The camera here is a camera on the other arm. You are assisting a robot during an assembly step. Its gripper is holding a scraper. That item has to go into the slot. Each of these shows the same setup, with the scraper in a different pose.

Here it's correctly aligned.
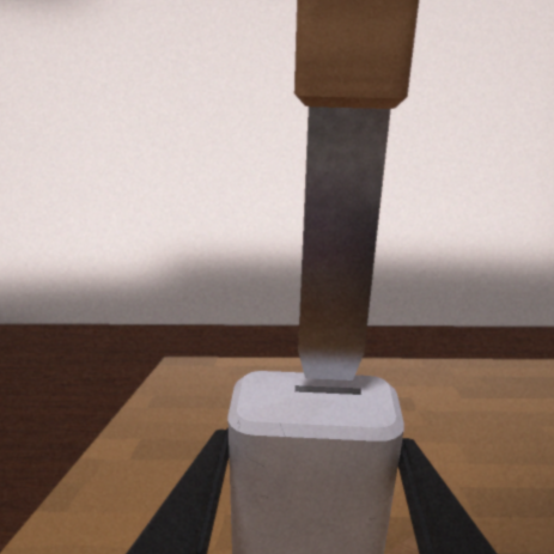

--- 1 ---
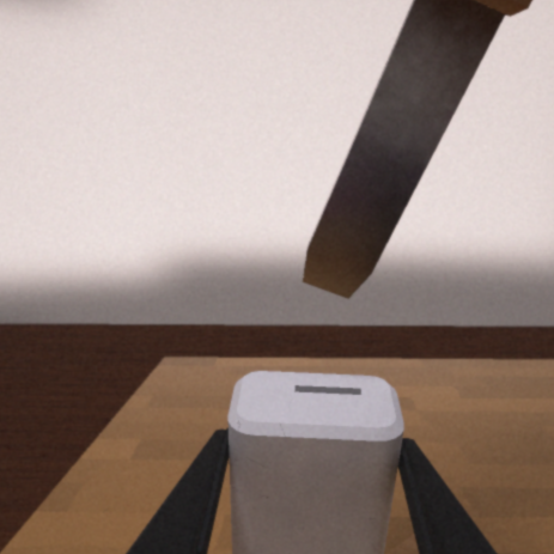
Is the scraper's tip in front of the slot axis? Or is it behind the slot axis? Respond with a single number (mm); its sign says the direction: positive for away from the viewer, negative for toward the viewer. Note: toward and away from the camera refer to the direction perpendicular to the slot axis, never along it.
3.9
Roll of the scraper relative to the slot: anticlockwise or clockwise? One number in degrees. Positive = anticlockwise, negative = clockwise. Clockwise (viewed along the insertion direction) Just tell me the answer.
0
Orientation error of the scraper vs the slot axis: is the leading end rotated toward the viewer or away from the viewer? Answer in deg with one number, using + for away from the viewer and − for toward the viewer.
3
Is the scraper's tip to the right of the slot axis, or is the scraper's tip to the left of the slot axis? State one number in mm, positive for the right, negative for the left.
-2.3
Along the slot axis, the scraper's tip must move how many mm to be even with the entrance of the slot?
25.2 mm

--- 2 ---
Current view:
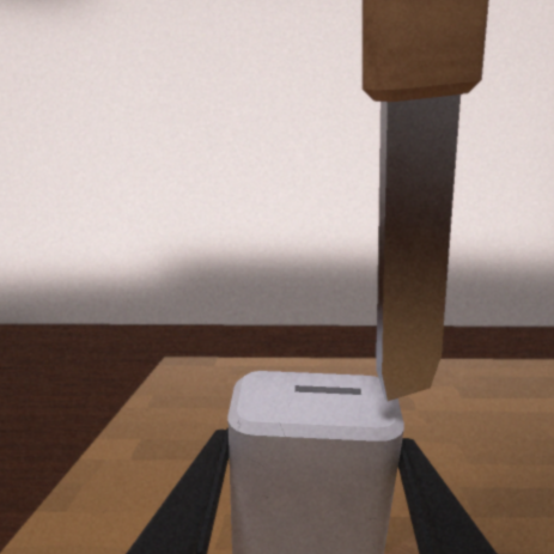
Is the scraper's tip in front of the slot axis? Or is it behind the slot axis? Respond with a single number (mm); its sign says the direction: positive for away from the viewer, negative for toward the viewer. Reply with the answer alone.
-7.0
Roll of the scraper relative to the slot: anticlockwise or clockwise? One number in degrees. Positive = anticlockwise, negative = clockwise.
27
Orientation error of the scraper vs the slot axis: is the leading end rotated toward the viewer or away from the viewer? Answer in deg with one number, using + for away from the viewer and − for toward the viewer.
-1
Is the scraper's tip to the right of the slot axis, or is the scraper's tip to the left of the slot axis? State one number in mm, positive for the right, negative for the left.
18.7
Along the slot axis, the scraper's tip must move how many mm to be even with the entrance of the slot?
6.3 mm

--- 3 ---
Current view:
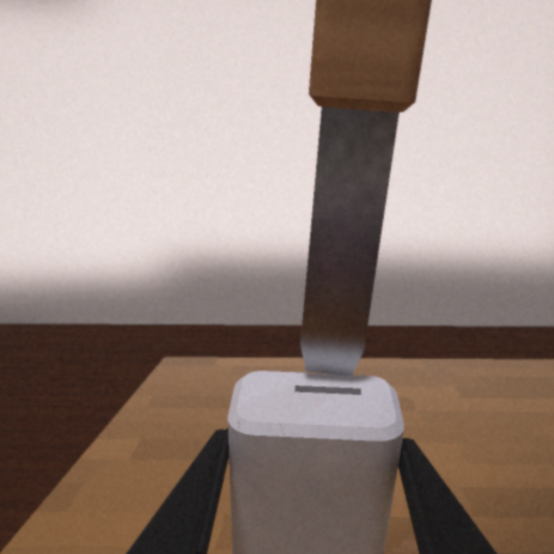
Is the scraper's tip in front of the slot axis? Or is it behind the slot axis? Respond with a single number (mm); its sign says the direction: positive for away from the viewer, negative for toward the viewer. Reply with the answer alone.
4.4
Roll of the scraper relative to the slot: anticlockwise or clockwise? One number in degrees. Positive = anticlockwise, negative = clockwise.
-2
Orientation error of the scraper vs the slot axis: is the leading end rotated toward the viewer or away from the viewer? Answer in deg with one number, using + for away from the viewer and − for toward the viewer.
-2
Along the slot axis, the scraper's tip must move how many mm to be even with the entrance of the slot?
2.4 mm

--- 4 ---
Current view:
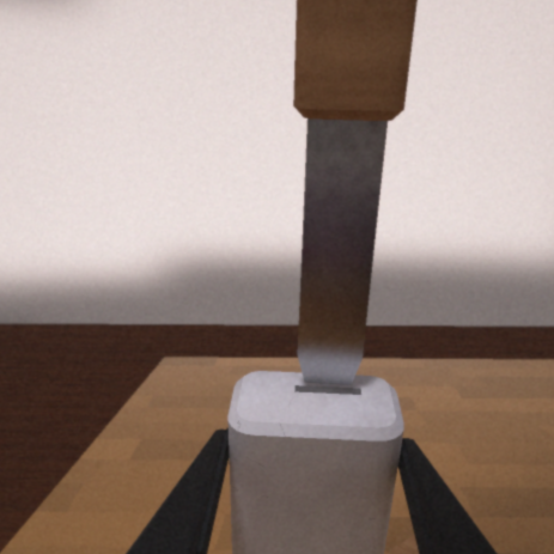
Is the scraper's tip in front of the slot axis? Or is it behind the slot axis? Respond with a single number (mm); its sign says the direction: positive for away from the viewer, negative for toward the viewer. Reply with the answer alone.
1.7
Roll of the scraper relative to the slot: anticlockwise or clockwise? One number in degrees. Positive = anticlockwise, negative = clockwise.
-1
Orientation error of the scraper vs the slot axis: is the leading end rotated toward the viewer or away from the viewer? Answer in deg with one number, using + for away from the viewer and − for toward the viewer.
0
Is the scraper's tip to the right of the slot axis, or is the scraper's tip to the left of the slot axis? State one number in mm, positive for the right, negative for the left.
-0.2
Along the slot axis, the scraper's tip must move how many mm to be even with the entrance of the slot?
1.1 mm

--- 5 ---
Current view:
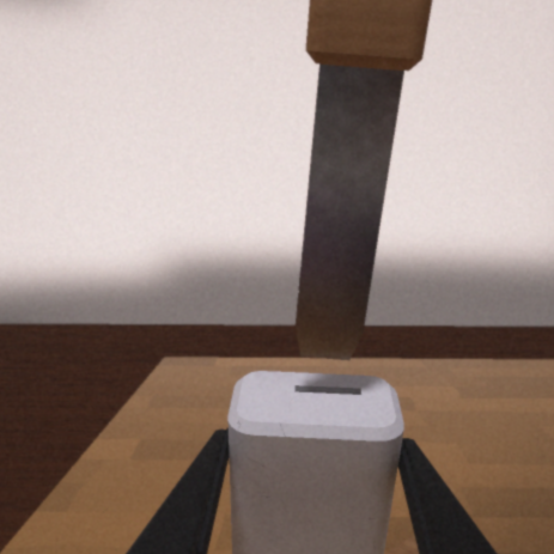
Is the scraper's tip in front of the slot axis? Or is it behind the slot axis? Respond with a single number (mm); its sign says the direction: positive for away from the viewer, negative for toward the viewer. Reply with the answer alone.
-1.7
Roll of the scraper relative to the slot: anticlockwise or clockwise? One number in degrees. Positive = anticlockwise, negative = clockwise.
0
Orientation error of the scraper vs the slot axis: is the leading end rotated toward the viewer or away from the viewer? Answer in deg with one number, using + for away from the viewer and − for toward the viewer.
-2
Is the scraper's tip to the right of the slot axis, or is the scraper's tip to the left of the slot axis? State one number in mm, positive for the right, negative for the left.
-1.2
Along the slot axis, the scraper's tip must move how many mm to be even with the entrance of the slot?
10.2 mm

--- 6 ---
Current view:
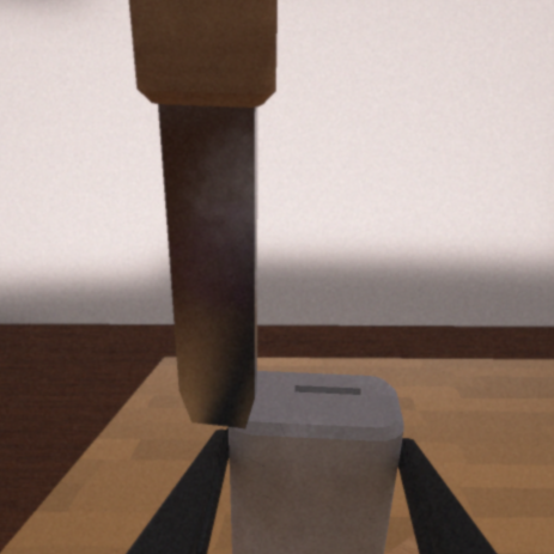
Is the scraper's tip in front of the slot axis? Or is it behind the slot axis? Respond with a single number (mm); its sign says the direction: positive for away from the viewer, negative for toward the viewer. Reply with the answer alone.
-22.8
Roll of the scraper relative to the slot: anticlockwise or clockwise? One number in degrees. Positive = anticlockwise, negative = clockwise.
-7
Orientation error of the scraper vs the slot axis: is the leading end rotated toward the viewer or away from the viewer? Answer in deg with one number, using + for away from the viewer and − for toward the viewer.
-1
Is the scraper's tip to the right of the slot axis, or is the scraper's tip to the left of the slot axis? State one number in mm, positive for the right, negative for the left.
-24.5
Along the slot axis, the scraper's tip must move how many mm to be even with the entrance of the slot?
5.7 mm

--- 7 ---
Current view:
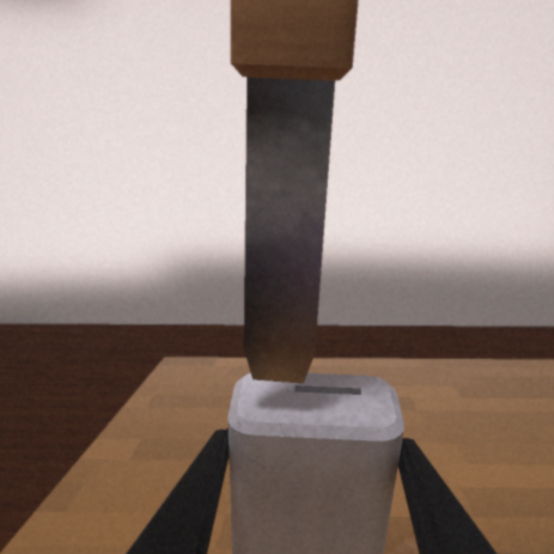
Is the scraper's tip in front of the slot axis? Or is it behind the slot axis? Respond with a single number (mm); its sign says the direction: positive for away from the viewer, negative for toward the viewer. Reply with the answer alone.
-10.3
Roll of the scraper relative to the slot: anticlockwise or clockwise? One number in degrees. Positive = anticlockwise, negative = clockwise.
-2
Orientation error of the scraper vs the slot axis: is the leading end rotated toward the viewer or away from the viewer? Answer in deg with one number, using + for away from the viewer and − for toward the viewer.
-3
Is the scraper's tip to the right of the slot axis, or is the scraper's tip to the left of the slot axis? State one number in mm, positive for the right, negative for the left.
-11.9
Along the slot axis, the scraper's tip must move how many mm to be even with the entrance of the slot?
8.5 mm
